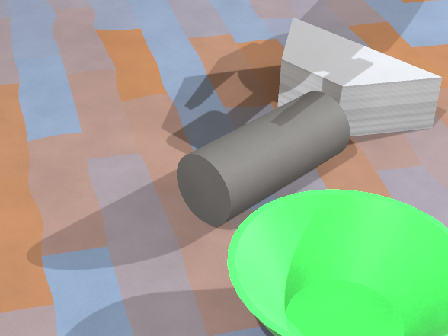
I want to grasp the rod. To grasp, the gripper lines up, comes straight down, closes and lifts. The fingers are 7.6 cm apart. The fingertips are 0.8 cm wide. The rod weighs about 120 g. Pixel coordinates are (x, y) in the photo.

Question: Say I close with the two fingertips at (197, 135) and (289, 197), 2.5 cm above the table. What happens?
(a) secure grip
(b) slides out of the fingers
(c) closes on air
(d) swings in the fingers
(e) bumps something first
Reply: a
